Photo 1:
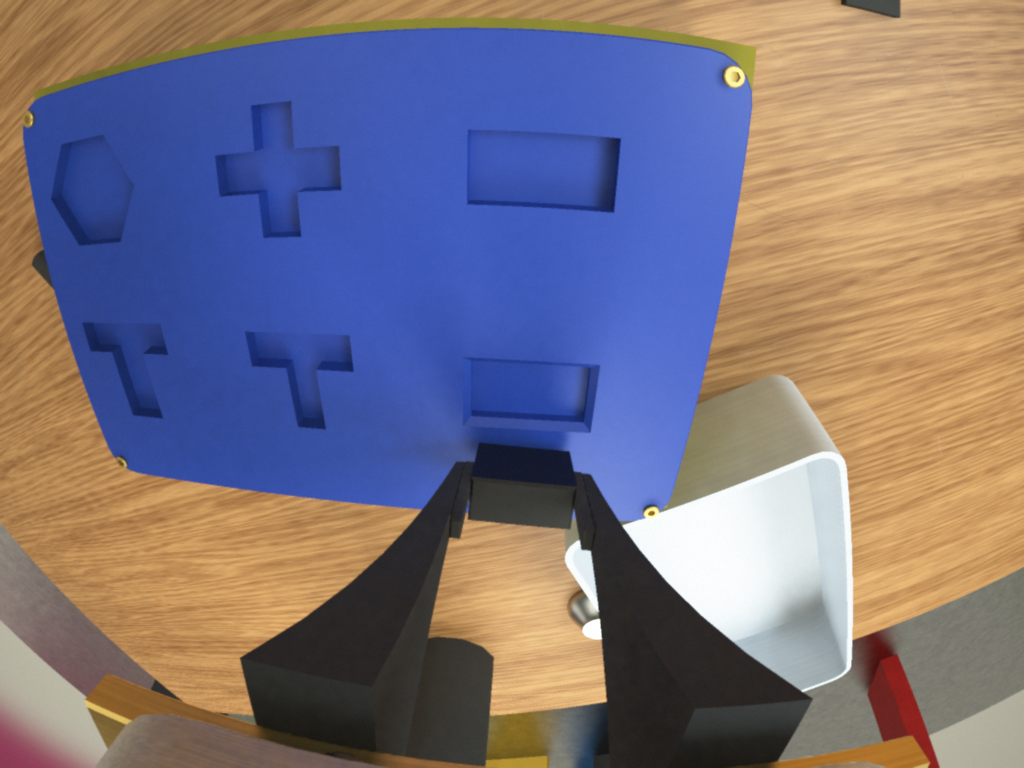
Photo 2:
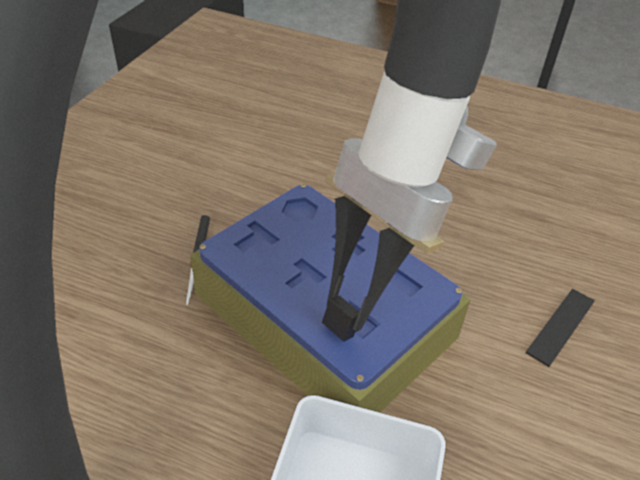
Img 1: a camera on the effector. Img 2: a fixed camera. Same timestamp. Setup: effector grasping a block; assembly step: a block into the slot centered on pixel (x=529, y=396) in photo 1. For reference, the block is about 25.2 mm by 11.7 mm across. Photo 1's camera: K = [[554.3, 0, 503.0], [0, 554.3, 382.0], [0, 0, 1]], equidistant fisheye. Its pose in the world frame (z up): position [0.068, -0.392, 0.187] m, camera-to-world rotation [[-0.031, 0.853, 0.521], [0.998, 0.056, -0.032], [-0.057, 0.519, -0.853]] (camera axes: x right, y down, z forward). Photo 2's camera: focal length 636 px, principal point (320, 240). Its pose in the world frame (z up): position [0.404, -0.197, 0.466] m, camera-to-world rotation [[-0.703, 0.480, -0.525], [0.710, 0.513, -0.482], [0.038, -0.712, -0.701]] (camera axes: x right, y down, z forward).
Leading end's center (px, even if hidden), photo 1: (522, 465)
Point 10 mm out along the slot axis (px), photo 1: (528, 418)
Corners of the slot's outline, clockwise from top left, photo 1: (470, 364), (591, 371), (584, 426), (470, 420)
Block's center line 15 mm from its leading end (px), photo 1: (521, 487)
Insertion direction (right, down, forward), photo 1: [0.06, -0.52, 0.85]
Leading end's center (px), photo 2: (337, 330)
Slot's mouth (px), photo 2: (355, 318)
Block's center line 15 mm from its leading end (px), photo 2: (342, 315)
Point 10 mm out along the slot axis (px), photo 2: (356, 310)
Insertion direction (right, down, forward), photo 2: [-0.04, 0.71, 0.70]
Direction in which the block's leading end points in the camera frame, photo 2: [-0.25, 0.82, 0.51]
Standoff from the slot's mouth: 3 mm
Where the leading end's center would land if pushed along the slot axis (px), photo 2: (337, 332)
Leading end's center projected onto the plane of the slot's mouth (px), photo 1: (522, 458)

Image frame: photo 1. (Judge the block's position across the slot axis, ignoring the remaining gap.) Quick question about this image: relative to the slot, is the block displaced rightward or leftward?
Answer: It's displaced leftward.

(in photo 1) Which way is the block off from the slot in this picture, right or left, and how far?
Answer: Left, 1 mm

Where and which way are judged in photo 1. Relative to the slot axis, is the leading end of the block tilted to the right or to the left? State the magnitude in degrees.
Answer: 1° left

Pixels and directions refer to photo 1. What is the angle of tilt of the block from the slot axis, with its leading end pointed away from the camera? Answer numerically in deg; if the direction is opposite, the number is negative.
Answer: 17

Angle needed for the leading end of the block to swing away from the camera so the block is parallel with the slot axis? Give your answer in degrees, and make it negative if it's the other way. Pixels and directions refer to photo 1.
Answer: -17

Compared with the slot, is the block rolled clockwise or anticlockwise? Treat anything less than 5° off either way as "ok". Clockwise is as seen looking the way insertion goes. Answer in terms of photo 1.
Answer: ok

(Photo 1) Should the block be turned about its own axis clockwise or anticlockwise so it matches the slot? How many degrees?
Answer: 3° anticlockwise

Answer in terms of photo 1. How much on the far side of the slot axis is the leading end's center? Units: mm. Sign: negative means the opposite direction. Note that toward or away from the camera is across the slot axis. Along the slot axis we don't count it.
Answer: 21

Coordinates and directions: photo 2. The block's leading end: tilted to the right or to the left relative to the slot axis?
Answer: Left

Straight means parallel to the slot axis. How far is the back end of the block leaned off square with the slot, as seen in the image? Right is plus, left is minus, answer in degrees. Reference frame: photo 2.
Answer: 11°
